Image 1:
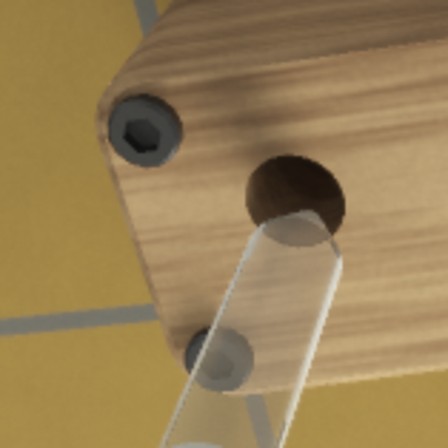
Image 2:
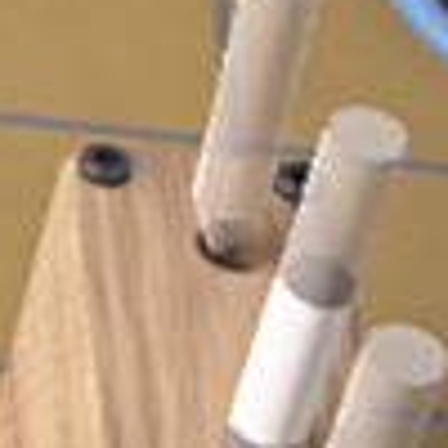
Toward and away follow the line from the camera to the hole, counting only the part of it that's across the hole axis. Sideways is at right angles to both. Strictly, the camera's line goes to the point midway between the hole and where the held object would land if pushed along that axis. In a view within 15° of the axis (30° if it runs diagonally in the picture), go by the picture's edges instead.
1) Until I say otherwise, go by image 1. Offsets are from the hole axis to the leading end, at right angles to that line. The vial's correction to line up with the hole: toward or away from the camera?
Toward

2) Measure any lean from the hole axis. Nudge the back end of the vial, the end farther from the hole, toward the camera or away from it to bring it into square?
Toward the camera

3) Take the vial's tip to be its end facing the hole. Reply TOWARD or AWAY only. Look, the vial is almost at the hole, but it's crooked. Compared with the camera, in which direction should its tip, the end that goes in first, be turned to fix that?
AWAY

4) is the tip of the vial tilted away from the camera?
no

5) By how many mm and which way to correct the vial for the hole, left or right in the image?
2 mm left

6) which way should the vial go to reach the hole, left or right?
left

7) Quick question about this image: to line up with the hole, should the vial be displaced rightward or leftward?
It should be displaced leftward.
